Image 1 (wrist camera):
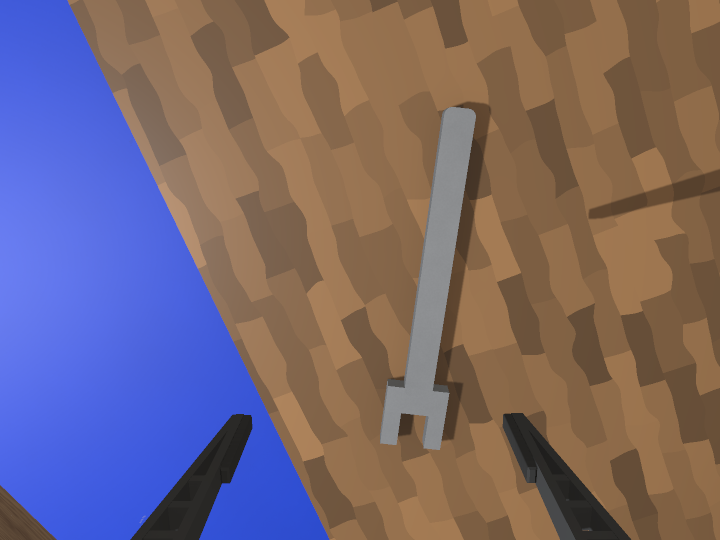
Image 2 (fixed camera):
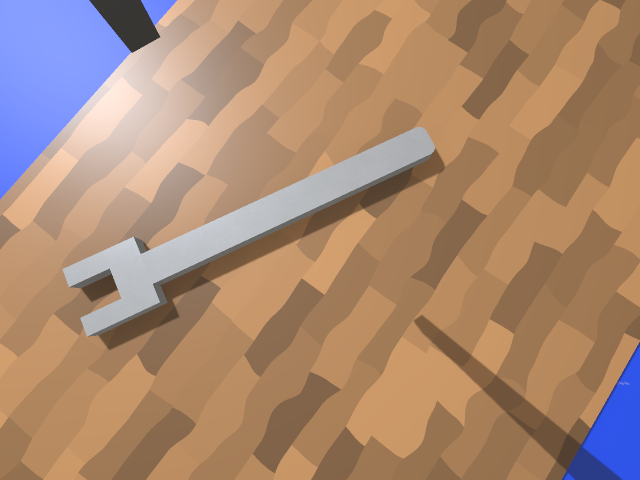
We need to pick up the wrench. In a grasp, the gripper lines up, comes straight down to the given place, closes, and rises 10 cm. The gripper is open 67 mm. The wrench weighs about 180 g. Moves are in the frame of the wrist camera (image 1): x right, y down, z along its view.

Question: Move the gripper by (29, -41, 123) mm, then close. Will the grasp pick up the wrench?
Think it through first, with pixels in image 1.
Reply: Open fingertips: (360, 269) and (499, 268)
Their height above the table: 5 mm
Way in: clear.
The fingers overlap it by 3 mm from their tips.
Width at the pads: 14 mm
Once gripped, the pads press on it about 5° from head-on.
Weight: about 180 g
Center of mass: (430, 303), 18 mm horizontally from the middle of where it's gripped
The pads can hold that.
Answer: Yes.

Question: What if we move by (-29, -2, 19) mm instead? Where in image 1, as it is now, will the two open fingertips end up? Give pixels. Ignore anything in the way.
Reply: (169, 398) and (390, 397)

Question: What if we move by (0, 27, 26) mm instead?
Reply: (267, 485) and (481, 485)
